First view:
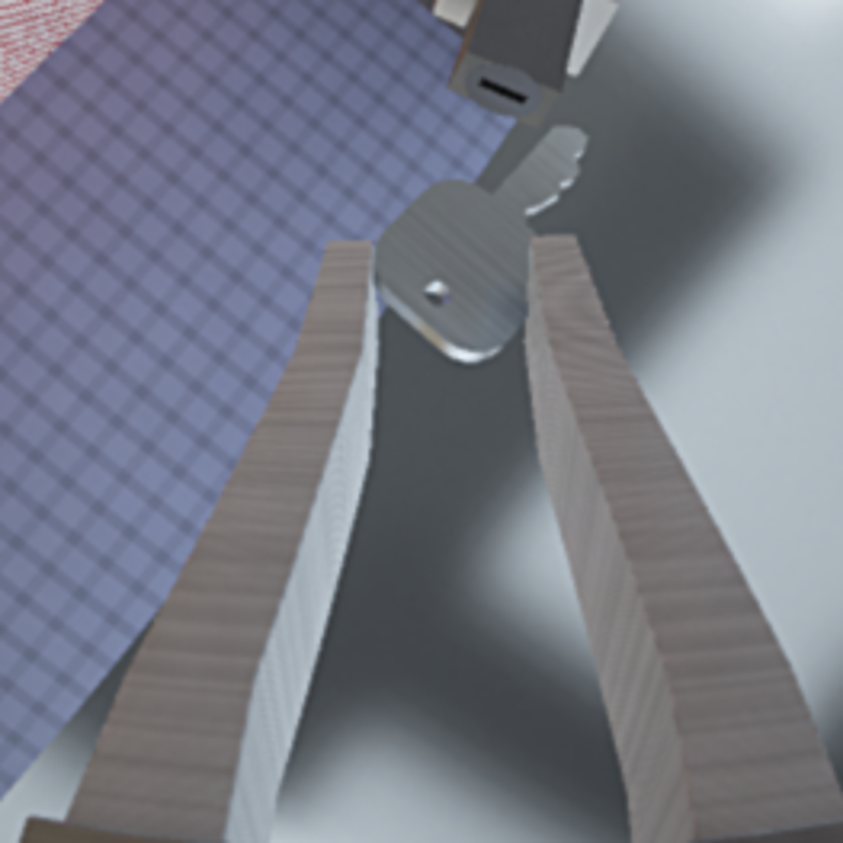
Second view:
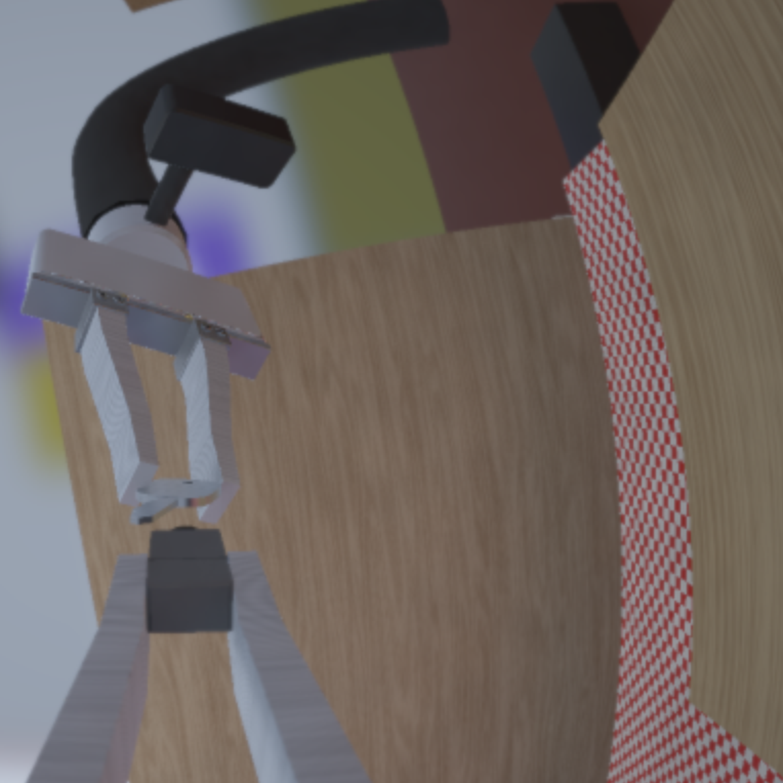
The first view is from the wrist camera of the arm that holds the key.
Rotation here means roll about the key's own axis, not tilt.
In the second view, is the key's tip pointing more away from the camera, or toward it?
toward
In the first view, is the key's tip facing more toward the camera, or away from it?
away
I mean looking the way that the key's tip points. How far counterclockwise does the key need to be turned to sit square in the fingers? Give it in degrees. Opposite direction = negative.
+21
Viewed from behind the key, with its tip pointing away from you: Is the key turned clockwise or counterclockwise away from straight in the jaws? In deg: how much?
21° clockwise
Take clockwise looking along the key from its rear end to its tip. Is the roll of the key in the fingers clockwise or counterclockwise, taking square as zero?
clockwise
